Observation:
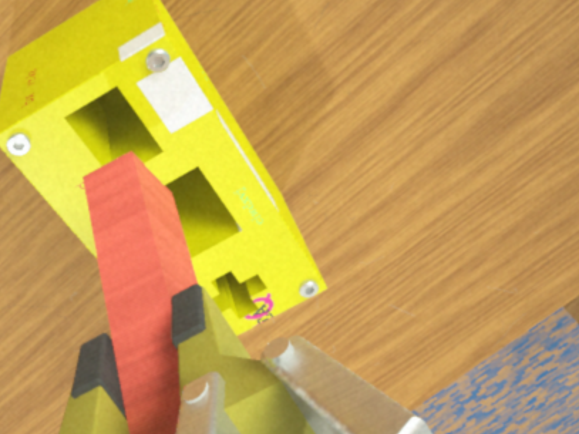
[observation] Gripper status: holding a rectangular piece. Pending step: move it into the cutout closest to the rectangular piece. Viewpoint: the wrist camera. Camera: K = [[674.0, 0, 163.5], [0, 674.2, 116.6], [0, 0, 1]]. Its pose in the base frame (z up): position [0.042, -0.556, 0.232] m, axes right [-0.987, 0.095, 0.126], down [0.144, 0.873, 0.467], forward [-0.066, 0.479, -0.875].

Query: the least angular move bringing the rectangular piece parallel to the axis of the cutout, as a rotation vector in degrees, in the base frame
[19, 4, 0]
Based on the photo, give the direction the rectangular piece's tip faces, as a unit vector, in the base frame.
[0.07, -0.32, -0.95]
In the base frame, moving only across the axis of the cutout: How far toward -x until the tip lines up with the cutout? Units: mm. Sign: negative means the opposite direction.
-1.8
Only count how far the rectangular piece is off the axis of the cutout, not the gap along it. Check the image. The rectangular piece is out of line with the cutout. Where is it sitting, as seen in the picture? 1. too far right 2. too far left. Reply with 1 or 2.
1
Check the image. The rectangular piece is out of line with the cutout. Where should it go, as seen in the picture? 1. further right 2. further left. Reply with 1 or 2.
2
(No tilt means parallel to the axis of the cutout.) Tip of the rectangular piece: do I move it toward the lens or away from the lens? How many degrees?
Away from the lens, 19°
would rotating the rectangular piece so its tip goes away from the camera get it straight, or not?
yes
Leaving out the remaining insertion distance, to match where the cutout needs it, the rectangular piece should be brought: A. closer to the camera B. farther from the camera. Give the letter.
A
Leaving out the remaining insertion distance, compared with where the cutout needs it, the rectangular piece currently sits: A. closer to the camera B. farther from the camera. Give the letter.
B
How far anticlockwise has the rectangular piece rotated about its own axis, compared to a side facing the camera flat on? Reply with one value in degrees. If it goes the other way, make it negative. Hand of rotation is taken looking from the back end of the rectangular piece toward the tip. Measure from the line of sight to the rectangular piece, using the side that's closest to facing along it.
21
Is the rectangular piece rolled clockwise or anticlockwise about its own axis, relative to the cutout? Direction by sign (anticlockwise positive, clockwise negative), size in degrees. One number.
0
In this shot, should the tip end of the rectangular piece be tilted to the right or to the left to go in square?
It should be tilted to the right.
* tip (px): x=127, y=181
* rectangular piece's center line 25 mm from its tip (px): x=146, y=260
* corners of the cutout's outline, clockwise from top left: x=63, y=117, x=116, y=85, x=164, y=151, x=113, y=181
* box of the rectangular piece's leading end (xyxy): [88, 152, 165, 208]
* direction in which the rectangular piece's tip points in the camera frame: [-0.22, -0.71, 0.67]
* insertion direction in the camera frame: [-0.13, -0.47, 0.88]
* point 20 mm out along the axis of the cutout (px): x=119, y=171
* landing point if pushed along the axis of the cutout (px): x=122, y=144
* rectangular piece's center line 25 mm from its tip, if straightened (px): x=136, y=239
